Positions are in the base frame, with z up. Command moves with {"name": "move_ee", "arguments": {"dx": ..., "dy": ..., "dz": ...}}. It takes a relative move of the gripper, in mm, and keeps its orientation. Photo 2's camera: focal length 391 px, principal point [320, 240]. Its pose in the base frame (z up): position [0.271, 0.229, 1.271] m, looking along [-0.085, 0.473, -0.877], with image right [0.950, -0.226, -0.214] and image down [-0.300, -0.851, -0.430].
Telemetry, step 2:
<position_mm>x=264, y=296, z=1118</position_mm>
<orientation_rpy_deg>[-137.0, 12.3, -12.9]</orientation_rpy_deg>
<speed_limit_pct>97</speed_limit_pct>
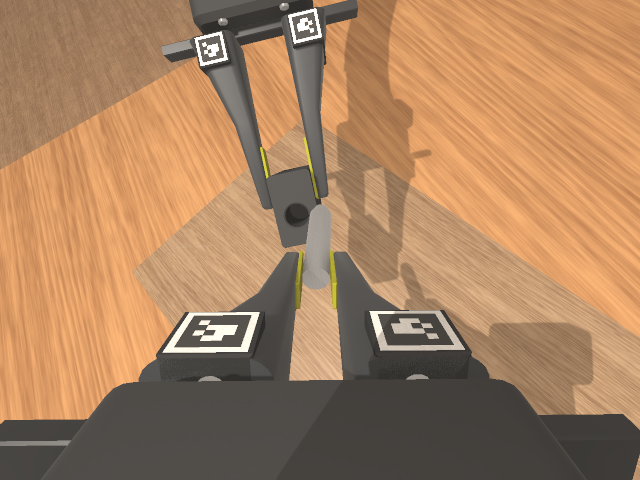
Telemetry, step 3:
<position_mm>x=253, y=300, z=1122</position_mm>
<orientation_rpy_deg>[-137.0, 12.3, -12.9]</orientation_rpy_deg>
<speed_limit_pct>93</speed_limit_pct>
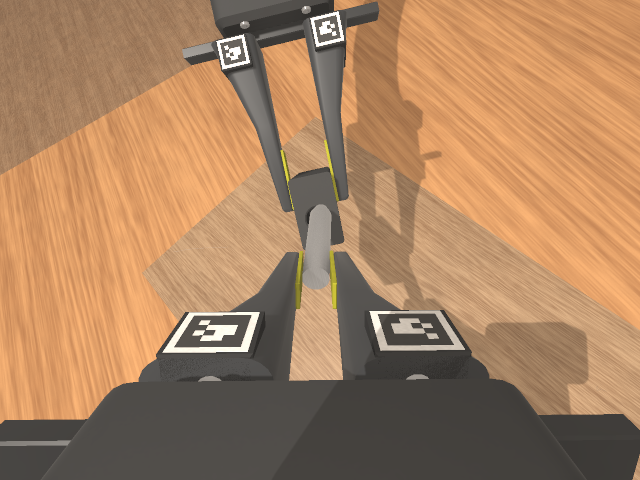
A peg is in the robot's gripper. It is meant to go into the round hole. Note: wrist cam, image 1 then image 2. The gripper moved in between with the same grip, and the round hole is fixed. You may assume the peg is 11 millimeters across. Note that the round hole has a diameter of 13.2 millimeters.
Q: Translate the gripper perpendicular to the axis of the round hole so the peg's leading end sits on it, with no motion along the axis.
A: {"name": "move_ee", "arguments": {"dx": -4, "dy": -4, "dz": -3}}

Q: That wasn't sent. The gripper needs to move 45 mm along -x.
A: {"name": "move_ee", "arguments": {"dx": -45, "dy": 0, "dz": 0}}

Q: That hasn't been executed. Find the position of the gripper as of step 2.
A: x=264, y=296, z=1118

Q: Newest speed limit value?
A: 93%
